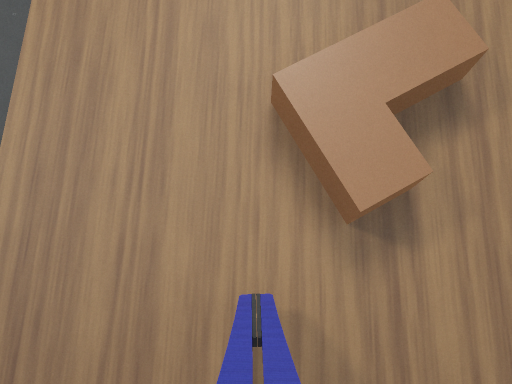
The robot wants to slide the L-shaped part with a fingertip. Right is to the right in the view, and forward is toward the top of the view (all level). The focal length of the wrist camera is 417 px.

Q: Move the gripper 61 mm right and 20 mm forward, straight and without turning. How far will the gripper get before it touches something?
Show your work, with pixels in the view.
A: Path of the gripper's tip: [256, 298] to [433, 238]
Height above the table: 9 mm to 9 mm
Nothing is in the way.
Answer: All the way

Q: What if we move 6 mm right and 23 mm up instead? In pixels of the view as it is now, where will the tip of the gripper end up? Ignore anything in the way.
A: [277, 295]

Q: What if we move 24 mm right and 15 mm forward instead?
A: [327, 253]

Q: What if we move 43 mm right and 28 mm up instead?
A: [418, 294]
